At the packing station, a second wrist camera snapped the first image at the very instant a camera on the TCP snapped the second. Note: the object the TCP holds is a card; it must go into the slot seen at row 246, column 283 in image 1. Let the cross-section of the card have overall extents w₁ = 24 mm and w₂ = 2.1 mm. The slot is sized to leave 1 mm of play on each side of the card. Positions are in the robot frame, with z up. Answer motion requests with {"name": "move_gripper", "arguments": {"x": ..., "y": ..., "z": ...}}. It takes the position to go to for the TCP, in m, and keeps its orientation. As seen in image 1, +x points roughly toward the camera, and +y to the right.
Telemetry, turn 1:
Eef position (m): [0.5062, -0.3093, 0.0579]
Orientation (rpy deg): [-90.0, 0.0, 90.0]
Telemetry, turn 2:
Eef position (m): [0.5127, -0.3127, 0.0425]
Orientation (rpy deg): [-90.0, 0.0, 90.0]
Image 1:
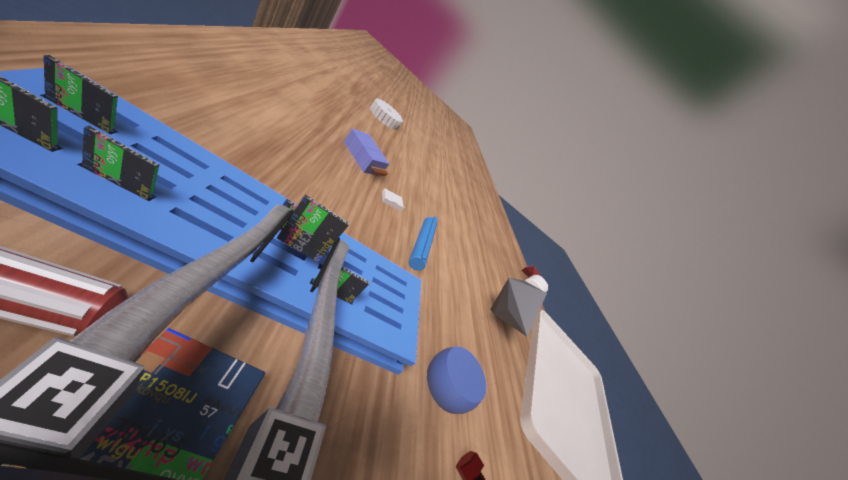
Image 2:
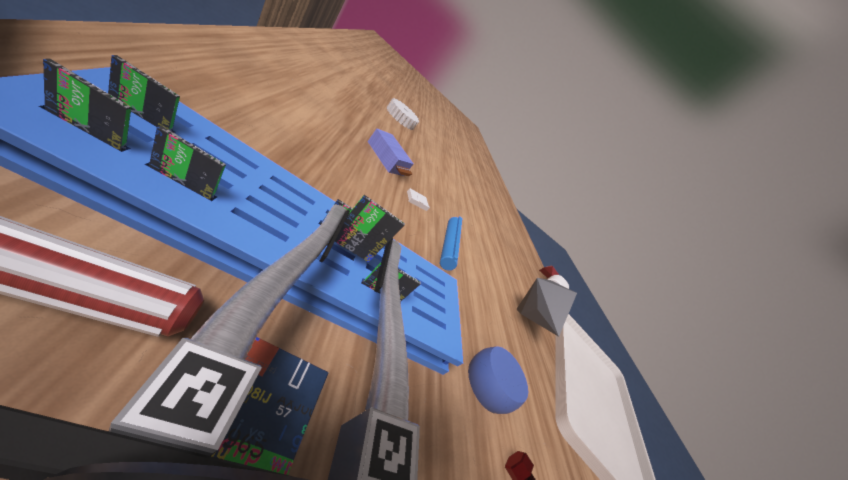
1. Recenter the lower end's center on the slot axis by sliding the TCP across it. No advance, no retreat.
{"name": "move_gripper", "arguments": {"x": 0.5092, "y": -0.3198, "z": 0.0425}}
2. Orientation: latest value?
[-90.0, 0.0, 90.0]
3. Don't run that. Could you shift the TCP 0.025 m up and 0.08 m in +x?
{"name": "move_gripper", "arguments": {"x": 0.5927, "y": -0.3127, "z": 0.0675}}
